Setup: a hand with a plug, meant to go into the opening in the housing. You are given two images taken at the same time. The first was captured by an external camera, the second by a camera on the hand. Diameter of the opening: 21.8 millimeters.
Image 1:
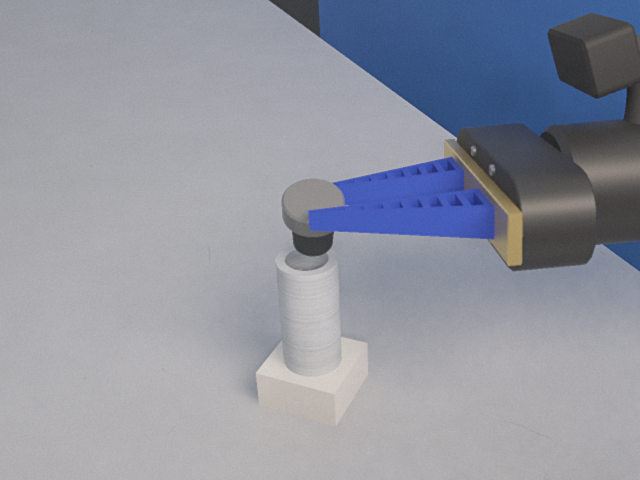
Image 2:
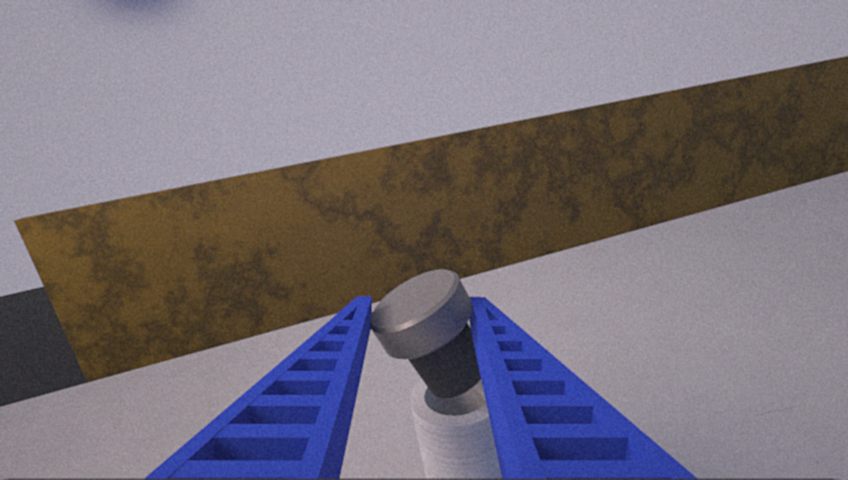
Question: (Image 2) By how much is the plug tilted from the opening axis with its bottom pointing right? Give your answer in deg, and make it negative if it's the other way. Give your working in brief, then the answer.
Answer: Bottom at [457, 374]
20 mm back along its center line: [427, 323]
If it were straight, that would be at [448, 315]
The difference has a component of 21.7 px left
At about 3.41 px/mm, that's 21.7 / 3.41 = 6.4 mm
Its upper end leans asin(6.4 / 20) = 19° that way, so its bottom points right
Answer: 19
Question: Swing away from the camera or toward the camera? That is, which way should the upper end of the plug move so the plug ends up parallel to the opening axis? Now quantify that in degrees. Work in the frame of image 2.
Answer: away, 1 deg
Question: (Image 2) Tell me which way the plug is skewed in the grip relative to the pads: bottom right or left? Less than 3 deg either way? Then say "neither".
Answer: right
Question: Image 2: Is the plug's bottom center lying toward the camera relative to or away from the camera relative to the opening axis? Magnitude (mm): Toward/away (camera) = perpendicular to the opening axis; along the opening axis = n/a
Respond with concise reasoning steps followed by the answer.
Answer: Image 2: bottom at [457, 374], opening at [457, 392]
Image 1: bottom at [312, 241], opening at [306, 258]
Let g be the gap along the axis, d the offset away from image 2's camera, and s the offset to the right in image 2
s ≈ 1.0 mm
In image 2 it looks 5.2 mm out along the axis: 0.8 g + 0.59 d = 5.2
In image 1 it looks 3.6 mm across the axis (right is positive): -1.0 d - 0.05 s = 3.6
Solving: g = 9.2 mm, d = -3.6 mm
Answer: toward, 3.6 mm
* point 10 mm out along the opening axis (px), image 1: [305, 241]
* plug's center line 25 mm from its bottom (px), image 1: [313, 206]
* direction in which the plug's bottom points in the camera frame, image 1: [-0.01, 0.66, 0.75]
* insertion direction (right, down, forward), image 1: [0.04, 0.86, 0.51]
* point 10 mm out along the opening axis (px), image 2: [453, 365]
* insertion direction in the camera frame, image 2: [0.17, 0.94, 0.29]
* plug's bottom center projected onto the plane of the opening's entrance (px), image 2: [462, 399]
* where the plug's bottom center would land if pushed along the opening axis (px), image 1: [313, 257]
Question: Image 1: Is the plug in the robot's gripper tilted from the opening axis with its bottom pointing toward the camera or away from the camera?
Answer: away
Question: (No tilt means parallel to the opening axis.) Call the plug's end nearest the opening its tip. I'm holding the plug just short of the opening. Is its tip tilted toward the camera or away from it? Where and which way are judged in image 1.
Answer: Away from the camera.
